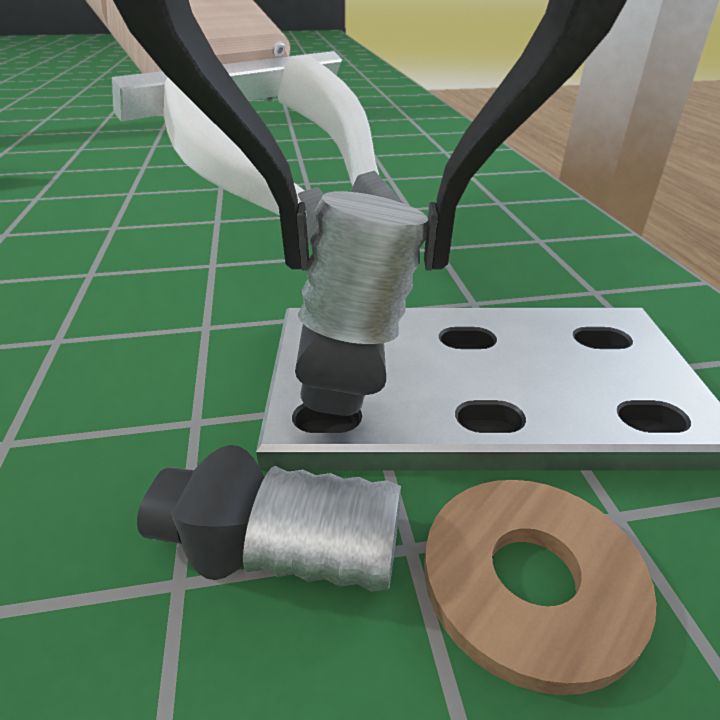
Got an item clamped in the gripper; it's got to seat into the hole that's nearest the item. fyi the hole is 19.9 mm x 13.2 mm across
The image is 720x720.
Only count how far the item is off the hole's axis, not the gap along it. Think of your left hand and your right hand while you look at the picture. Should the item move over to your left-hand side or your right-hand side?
It should move over to the left-hand side.

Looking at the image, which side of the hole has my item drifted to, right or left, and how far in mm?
Right, 1.4 mm

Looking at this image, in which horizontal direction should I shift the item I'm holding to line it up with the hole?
To the left.

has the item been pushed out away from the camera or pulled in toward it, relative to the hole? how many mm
pushed out away from the camera, 1.9 mm

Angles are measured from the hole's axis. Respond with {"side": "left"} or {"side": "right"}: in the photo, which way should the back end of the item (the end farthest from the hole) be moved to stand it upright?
{"side": "left"}
